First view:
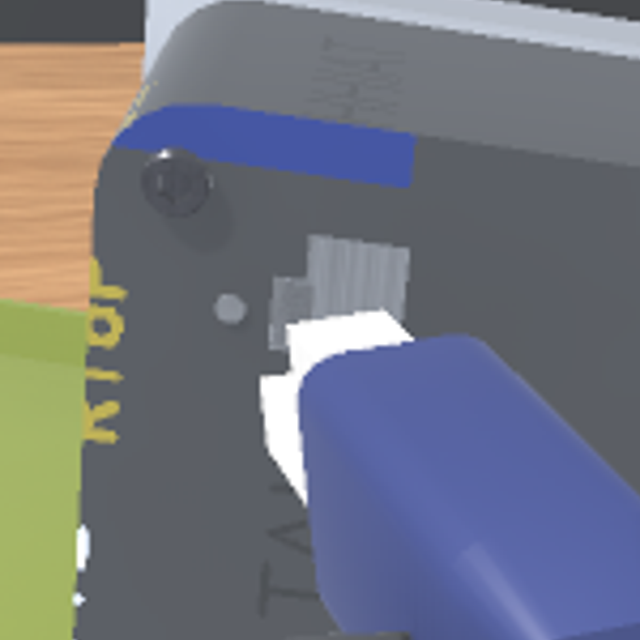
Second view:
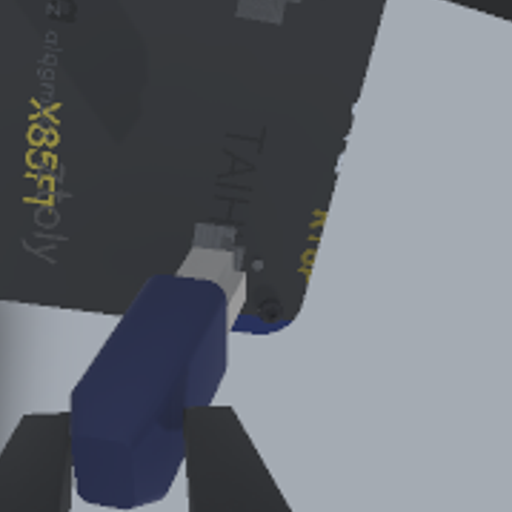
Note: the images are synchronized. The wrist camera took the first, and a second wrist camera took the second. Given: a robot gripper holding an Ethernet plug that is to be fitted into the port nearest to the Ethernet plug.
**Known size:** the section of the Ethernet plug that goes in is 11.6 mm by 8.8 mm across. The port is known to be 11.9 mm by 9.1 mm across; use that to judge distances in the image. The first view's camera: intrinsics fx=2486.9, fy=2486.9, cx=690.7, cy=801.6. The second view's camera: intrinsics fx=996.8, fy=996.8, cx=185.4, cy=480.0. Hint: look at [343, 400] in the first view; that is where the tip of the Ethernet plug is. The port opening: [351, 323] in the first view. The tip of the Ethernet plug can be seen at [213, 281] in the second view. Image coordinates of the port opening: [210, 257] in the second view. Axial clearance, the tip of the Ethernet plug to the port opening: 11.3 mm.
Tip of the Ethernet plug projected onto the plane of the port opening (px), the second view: [210, 249]
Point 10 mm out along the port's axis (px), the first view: [342, 373]
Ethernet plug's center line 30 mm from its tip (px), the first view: [479, 567]
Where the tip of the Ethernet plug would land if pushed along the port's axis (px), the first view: [353, 342]
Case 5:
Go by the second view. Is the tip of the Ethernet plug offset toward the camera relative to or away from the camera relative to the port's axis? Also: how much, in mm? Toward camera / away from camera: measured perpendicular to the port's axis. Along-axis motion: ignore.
Toward, 1.4 mm
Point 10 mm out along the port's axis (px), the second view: [213, 284]
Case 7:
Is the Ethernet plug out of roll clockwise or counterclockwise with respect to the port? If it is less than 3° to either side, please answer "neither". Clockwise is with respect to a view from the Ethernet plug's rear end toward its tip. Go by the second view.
Counterclockwise
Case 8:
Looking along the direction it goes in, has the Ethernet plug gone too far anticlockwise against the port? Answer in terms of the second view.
Yes
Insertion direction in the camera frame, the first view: [-0.06, -0.50, 0.87]
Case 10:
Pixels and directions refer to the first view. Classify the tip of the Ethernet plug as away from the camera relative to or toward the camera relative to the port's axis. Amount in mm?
Away, 1.3 mm
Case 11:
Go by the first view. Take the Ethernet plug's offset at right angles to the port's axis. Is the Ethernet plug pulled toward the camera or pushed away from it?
pushed
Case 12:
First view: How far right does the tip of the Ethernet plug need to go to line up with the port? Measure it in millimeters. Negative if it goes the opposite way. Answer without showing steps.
-0.4
